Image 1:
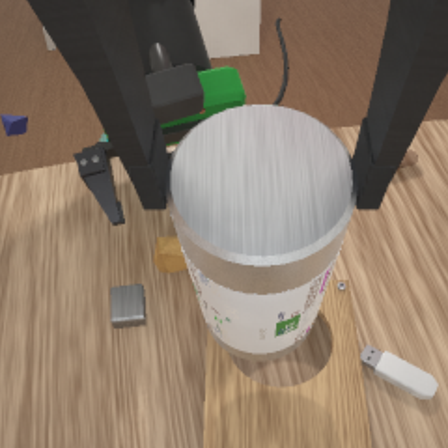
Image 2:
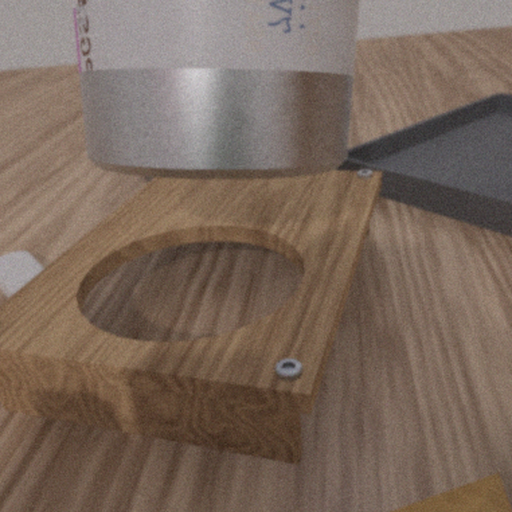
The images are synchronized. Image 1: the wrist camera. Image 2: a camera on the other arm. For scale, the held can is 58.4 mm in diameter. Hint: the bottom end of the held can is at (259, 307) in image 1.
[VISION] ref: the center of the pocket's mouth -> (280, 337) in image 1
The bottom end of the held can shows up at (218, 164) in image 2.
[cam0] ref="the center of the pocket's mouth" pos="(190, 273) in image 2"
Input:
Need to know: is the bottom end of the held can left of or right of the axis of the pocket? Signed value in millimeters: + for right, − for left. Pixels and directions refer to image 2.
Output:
10.9
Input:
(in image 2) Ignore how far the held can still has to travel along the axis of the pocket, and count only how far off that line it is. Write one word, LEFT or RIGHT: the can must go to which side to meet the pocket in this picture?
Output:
LEFT
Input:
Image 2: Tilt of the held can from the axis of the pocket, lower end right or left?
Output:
left
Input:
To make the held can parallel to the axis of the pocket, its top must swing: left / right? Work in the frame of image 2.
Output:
left
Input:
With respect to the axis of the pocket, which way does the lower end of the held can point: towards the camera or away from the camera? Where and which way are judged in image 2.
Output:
towards
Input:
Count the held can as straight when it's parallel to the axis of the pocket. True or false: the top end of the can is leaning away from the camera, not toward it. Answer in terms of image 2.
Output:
True
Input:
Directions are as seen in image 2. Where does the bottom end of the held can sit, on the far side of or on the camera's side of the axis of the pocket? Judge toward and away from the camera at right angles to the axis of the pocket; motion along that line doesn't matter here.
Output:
camera's side
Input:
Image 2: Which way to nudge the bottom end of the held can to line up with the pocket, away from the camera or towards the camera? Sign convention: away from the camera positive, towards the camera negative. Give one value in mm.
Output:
6.5
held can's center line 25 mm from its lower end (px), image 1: (260, 290)
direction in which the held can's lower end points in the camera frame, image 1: [0.07, 0.42, 0.90]
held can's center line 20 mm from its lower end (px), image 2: (217, 68)
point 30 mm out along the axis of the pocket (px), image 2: (171, 165)
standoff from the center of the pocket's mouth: 31.0 mm
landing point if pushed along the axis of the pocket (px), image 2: (232, 279)
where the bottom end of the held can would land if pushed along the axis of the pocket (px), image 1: (258, 336)
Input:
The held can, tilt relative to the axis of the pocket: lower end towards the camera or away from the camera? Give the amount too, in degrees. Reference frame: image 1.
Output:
13.8 deg away
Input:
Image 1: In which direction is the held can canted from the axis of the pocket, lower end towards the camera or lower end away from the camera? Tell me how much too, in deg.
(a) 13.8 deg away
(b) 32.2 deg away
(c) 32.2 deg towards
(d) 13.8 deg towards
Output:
a
